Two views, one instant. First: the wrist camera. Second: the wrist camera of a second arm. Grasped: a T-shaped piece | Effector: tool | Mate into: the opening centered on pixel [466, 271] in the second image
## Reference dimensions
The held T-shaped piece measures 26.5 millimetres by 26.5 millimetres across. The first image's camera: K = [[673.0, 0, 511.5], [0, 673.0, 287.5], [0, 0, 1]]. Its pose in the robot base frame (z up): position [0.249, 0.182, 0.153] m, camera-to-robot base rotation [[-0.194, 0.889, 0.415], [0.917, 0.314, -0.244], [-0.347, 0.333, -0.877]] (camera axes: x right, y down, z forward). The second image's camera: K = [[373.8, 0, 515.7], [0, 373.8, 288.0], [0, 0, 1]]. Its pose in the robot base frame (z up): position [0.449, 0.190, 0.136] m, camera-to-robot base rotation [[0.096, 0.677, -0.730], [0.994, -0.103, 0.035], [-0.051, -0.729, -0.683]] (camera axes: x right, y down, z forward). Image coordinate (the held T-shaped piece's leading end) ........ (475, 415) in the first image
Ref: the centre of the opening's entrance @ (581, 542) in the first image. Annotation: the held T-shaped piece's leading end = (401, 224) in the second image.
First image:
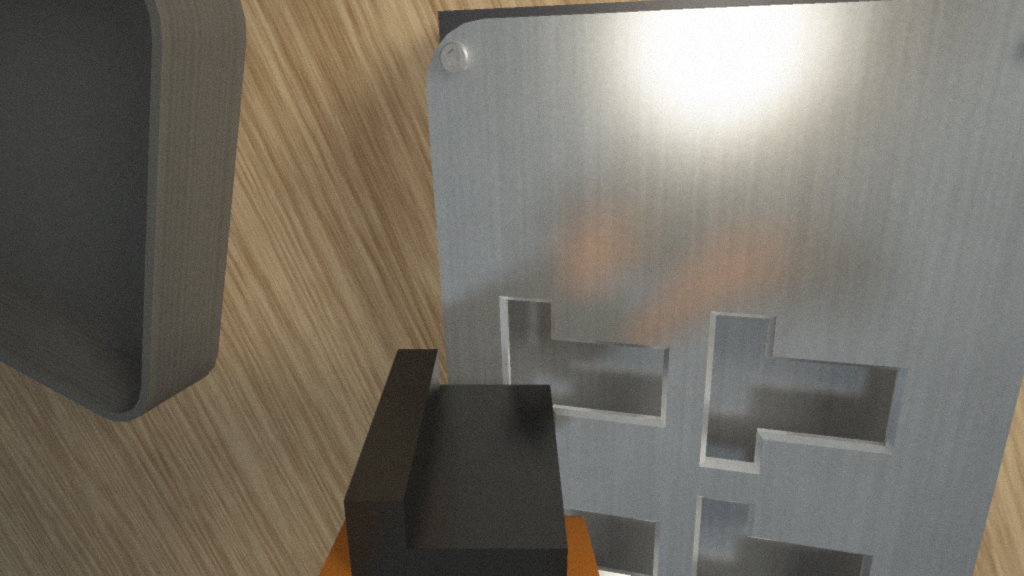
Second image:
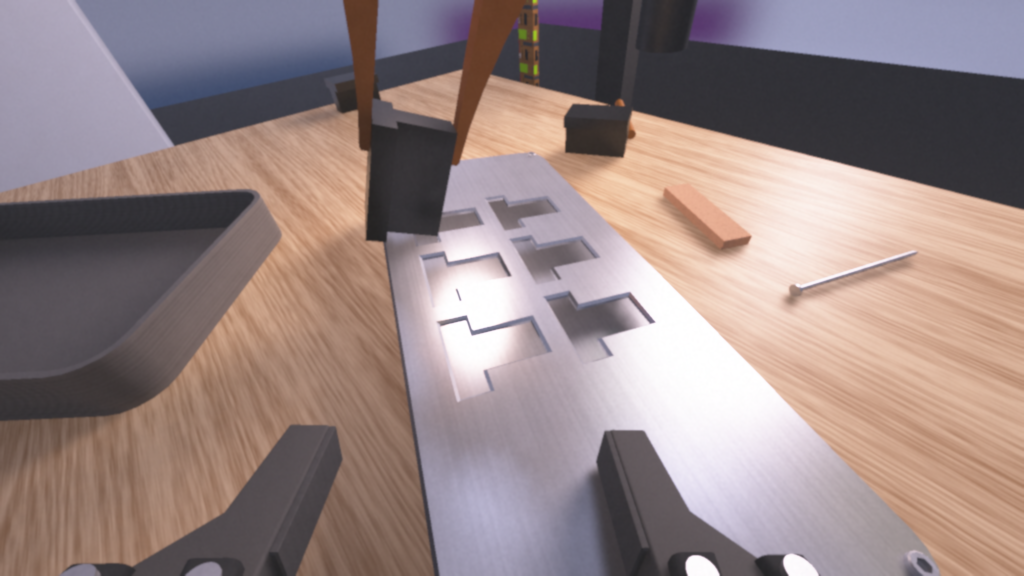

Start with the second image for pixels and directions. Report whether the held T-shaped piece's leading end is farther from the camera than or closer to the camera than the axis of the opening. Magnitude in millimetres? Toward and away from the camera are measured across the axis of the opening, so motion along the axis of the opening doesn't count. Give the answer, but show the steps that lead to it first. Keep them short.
The second image: tip at (401, 224), opening at (466, 271)
The first image: tip at (475, 415), opening at (581, 542)
Let g be the gap along the axis, d the offset away from the second image's camera, and s the offset to the right in the second image
s ≈ -20.7 mm
In the second image it looks 20.2 mm out along the axis: 0.78 g + 0.62 d + 0.06 s = 20.2
In the first image it looks -14.8 mm out along the axis: 0.67 g - 0.74 d - 0.09 s = -14.8
Solving: g = 5.6 mm, d = 27.6 mm
=> Farther, 27.6 mm
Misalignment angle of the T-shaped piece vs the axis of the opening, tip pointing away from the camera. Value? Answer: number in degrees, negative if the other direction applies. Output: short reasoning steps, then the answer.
If it were straight, the T-shaped piece would be seen about 59° from end-on
It's seen about 60° from end-on
Its rear end leans 60 - 59 = 1° farther from the camera, so its tip points closer to the camera
=> -1
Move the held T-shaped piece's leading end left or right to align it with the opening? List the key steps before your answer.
Tip at (401, 224), opening at (466, 271)
Gap along the axis ≈ 5.5 mm
Pushed straight in, it lands at (404, 236)
Its miss has a component of 55.7 px left
Scale that way ≈ 2.69 px/mm
Offset = 55.7 / 2.69 = 20.7 mm
=> Right
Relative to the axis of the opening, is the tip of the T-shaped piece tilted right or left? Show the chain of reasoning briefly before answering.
Tip at (401, 224)
30 mm back along its center line: (410, 149)
If it were straight, that would be at (385, 148)
The difference has a component of 25.2 px right
At about 3.04 px/mm, that's 25.2 / 3.04 = 8.3 mm
Its rear end leans asin(8.3 / 30) = 16° that way, so its tip points left
=> Left
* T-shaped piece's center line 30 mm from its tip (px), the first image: (465, 531)
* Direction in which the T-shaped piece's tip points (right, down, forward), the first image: [0.00, -0.36, 0.93]
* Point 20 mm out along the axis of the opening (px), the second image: (461, 223)
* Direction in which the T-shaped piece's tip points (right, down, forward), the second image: [-0.28, 0.77, 0.58]
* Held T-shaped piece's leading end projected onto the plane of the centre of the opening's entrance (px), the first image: (485, 400)
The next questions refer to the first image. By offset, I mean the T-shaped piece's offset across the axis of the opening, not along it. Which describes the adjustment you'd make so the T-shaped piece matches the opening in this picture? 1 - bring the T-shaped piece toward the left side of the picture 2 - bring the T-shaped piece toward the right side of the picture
2
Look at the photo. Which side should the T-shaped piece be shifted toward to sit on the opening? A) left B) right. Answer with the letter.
B
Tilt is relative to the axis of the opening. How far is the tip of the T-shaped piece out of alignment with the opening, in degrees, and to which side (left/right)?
15 degrees, left
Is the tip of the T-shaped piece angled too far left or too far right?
Too far left
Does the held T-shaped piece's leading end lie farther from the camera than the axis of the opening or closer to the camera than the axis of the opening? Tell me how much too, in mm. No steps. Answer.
Closer, 21.1 mm
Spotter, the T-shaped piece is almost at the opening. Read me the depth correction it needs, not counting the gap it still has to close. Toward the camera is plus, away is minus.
-21.1 mm
